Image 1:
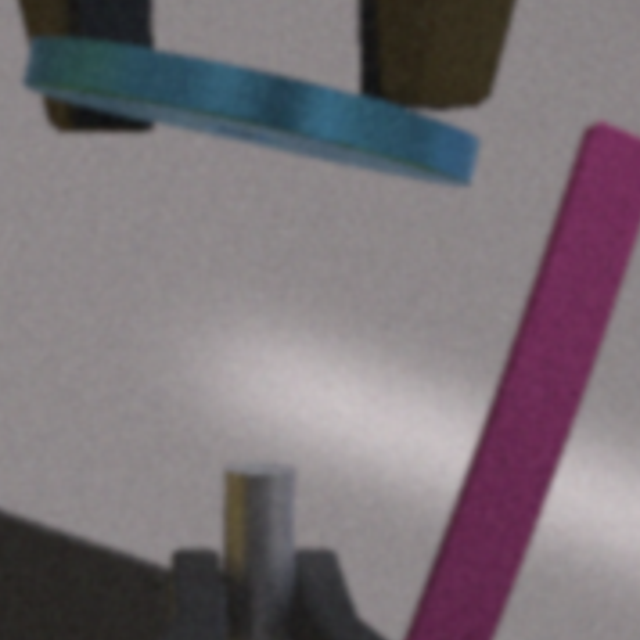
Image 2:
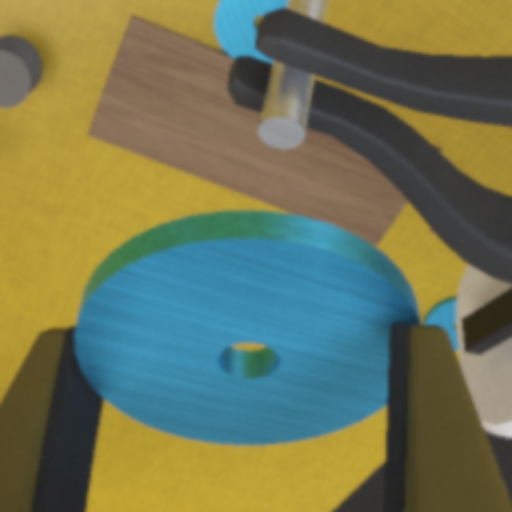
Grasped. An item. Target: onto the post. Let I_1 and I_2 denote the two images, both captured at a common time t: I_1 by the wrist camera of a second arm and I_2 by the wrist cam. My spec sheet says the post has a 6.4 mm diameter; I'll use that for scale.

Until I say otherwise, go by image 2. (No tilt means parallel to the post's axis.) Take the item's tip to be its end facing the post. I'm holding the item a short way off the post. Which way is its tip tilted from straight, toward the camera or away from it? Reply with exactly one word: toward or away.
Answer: away
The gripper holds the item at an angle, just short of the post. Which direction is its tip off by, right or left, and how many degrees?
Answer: Left, 6 degrees
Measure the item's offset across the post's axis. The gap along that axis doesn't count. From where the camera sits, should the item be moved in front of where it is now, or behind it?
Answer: in front
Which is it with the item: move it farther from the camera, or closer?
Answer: Move it closer to the camera, 1.5 mm.
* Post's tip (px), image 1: (260, 468)
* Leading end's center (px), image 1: (246, 135)
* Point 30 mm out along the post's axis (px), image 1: (262, 124)
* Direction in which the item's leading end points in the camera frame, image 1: [-0.21, 0.95, 0.24]
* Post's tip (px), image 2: (281, 133)
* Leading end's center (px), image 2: (248, 332)
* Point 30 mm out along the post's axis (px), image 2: (248, 334)
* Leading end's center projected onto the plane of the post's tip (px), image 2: (280, 140)
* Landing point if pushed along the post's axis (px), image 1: (244, 469)
